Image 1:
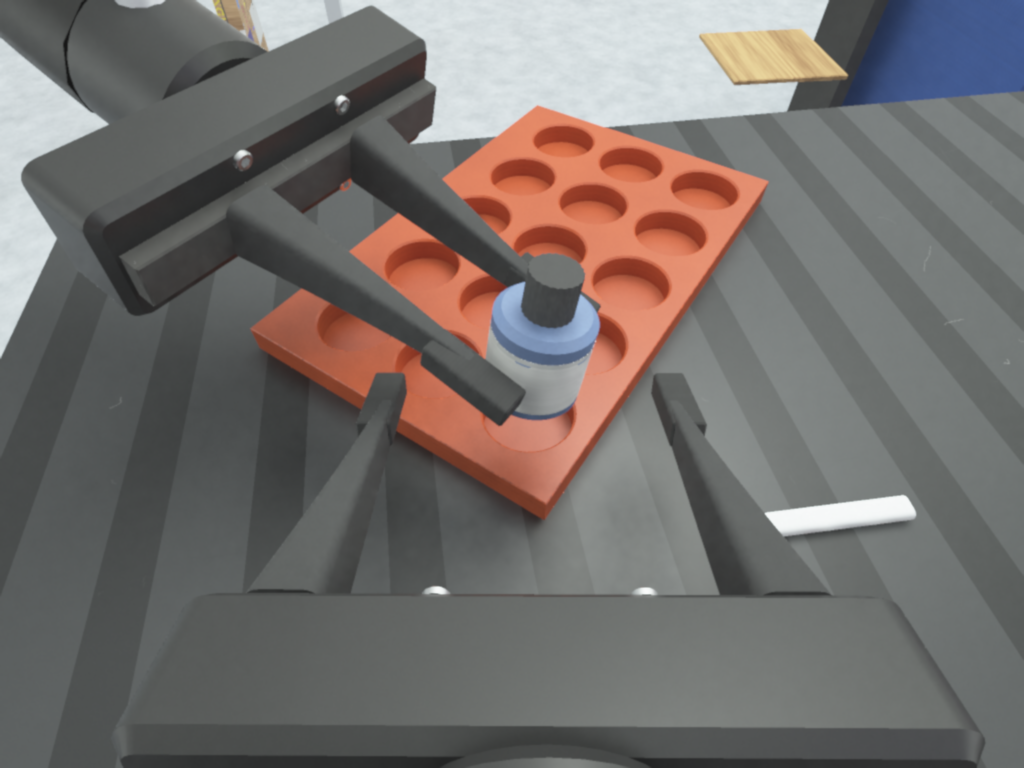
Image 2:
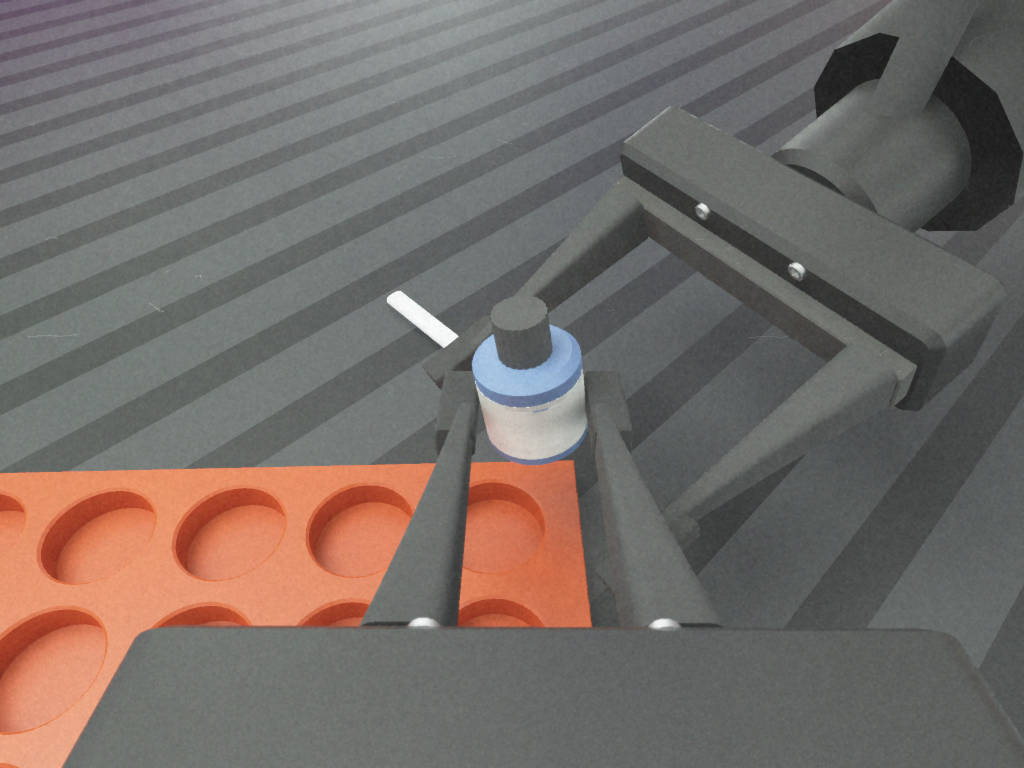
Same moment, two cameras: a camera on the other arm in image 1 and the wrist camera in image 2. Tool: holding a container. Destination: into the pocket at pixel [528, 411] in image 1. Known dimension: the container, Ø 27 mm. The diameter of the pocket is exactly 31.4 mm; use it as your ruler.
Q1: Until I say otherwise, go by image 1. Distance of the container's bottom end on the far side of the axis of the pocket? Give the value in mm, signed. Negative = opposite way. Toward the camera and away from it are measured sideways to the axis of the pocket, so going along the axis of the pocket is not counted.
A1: -15
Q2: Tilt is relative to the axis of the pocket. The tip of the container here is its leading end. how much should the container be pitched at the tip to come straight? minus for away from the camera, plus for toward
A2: -5°
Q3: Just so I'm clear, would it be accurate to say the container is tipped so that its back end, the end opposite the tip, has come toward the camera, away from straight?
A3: No
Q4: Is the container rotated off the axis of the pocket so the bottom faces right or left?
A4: Left
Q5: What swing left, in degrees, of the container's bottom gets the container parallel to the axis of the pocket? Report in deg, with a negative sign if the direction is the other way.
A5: -7
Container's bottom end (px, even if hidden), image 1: [529, 387]
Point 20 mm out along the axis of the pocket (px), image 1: [530, 374]
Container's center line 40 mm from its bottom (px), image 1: [556, 273]
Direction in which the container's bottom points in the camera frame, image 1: [-0.13, 0.67, 0.73]
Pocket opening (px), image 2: [492, 524]
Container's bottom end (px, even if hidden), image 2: [538, 431]
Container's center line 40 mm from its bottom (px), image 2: [519, 315]
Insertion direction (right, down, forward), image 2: [0.00, 0.69, 0.72]
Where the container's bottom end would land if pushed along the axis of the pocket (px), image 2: [535, 500]
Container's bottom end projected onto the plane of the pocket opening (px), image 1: [526, 449]
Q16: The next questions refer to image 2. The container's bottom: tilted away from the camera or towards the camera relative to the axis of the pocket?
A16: Towards
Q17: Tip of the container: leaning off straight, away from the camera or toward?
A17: Toward
